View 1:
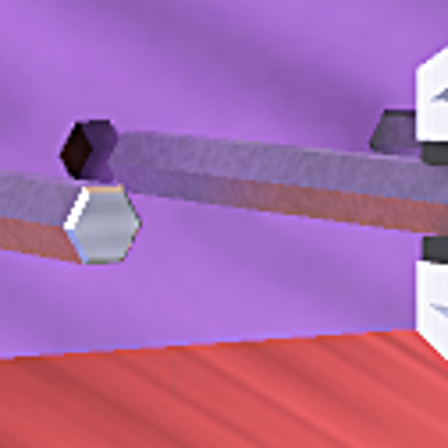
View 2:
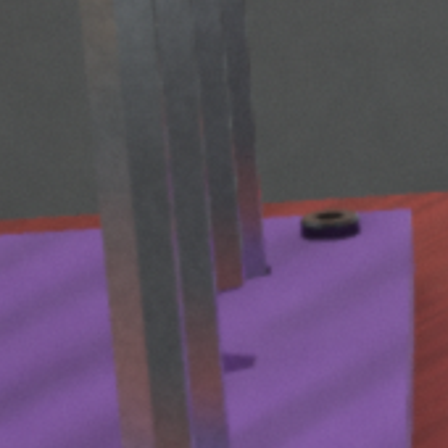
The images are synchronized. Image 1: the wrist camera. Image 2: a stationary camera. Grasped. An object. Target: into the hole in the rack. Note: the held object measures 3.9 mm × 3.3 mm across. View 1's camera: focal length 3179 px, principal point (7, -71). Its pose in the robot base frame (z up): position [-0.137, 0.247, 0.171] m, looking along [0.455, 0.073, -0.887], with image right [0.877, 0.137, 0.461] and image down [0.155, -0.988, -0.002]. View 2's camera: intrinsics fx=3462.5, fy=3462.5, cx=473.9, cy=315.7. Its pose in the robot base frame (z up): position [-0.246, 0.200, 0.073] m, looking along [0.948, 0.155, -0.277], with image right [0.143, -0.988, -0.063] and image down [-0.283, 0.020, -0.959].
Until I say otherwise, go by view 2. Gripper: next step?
It's lined up and straight, so guide it straight in.
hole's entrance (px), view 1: (94, 154)
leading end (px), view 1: (135, 161)
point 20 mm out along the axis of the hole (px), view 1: (284, 178)
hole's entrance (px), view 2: (222, 363)
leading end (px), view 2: (217, 286)
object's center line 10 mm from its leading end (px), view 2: (202, 126)
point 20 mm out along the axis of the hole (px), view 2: (195, 41)
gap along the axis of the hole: 5 mm
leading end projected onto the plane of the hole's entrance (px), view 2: (223, 363)
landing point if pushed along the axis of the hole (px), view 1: (93, 155)
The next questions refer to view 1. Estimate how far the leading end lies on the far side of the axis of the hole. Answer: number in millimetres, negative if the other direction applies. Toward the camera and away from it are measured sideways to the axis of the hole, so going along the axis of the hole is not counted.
0
